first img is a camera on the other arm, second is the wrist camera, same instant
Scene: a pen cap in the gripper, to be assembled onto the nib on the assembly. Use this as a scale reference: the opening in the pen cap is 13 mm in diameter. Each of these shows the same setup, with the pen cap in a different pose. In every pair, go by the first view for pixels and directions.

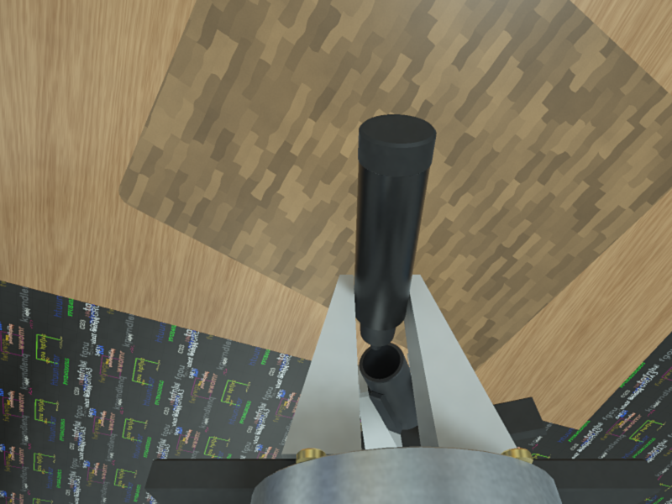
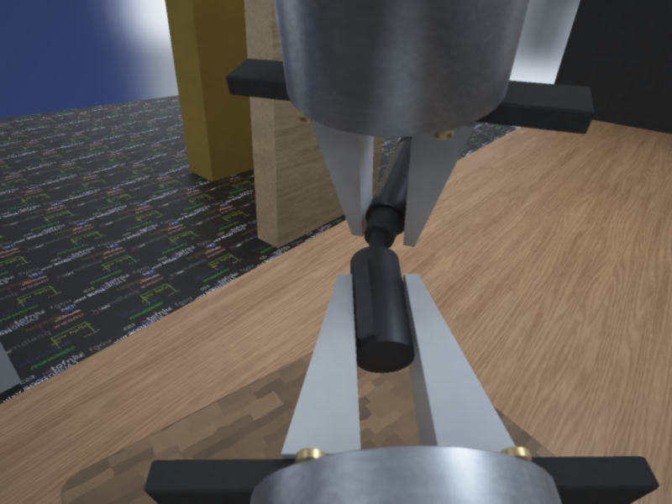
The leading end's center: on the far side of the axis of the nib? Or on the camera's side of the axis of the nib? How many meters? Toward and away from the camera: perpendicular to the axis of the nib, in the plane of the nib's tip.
0.0009 m to the camera's side
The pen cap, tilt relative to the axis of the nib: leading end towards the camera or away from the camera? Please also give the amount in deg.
5° towards
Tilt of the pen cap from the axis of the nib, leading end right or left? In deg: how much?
19° left

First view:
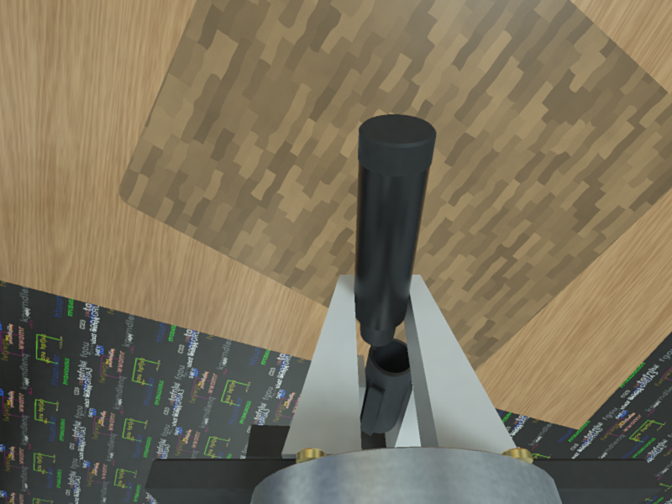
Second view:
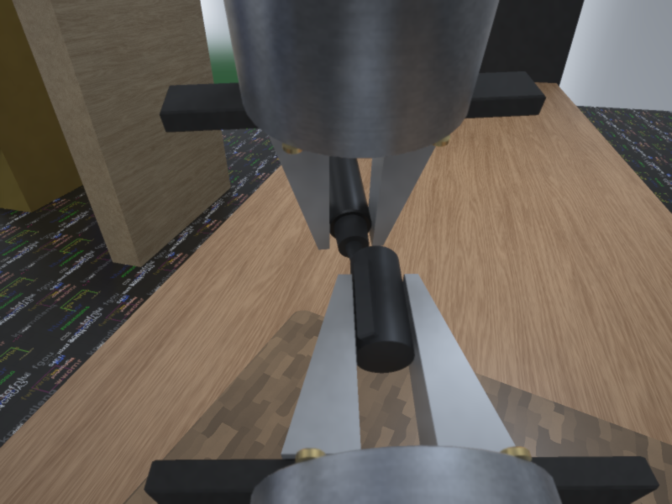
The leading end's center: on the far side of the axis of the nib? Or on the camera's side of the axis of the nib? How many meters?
0.0009 m to the camera's side
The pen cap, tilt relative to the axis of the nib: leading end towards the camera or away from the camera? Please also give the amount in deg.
3° away
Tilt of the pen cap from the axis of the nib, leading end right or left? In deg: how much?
4° right
